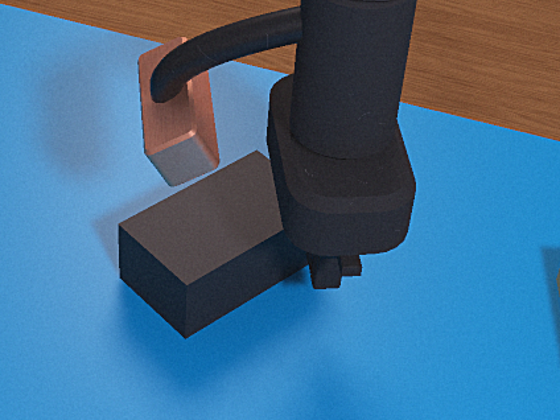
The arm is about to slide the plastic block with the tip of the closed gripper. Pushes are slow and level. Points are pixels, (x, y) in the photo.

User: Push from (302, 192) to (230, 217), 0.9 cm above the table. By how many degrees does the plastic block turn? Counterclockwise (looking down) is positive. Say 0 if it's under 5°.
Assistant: 9

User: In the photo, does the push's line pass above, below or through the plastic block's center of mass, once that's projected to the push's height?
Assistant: Above it
